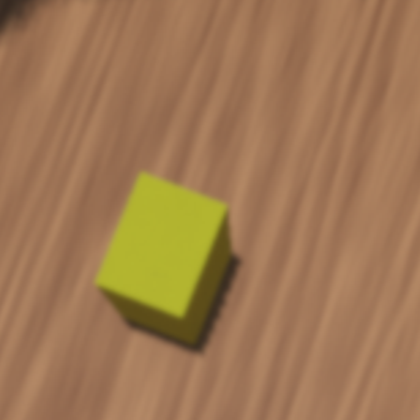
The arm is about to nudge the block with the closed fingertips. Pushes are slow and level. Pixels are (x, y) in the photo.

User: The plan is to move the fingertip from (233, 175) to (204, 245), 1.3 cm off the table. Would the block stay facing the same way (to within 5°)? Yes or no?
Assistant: No

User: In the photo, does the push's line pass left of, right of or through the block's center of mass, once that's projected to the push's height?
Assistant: Right of it

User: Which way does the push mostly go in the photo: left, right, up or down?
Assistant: down
